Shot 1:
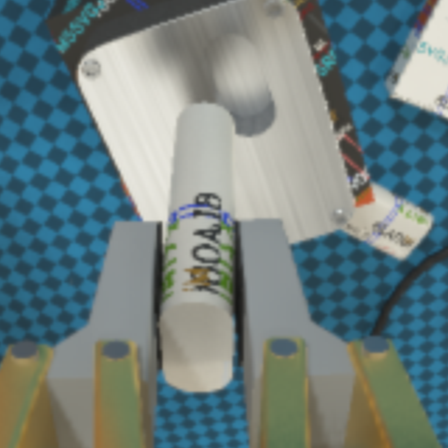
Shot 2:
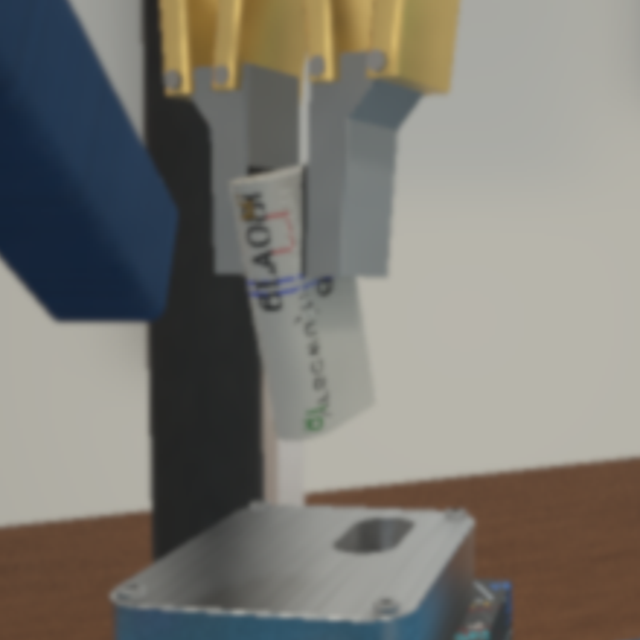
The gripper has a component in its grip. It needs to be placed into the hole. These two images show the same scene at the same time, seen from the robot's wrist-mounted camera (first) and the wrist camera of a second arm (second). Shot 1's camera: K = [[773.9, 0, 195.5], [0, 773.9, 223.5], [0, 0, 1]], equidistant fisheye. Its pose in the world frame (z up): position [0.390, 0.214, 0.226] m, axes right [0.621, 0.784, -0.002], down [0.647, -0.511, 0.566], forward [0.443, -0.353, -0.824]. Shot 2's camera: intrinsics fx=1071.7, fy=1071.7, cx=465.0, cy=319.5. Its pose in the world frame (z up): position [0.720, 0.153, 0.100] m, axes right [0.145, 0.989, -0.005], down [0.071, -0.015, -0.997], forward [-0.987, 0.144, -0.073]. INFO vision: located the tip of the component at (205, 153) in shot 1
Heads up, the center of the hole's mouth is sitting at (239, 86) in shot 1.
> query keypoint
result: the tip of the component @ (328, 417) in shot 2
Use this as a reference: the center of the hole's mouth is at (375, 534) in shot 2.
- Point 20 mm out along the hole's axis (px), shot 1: (243, 119)
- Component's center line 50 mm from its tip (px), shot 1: (198, 314)
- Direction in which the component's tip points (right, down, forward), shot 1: [0.04, -0.72, 0.69]
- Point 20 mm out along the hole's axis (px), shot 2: (374, 452)
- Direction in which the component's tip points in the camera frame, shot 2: [0.14, 0.96, 0.23]
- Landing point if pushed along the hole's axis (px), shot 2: (329, 534)
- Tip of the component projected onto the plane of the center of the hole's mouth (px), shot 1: (204, 103)
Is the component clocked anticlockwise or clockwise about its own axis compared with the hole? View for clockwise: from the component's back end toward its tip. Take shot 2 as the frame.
Clockwise
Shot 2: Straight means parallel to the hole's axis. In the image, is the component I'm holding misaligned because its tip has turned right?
Yes
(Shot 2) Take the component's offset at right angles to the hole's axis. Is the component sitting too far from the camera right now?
Yes
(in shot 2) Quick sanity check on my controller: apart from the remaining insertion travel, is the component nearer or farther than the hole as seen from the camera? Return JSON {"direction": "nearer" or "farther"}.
{"direction": "farther"}
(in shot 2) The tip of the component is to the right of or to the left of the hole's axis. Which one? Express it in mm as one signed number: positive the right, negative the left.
-11
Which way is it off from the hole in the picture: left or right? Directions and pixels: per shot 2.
Left
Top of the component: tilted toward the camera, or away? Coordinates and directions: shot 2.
Toward
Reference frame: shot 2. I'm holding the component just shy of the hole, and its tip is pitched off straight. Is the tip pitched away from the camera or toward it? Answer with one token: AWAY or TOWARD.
AWAY
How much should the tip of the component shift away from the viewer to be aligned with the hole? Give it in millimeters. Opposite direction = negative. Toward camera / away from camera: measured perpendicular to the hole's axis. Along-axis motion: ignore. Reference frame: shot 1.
-4
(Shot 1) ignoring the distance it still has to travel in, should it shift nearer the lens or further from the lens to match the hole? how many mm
nearer the lens, 4 mm
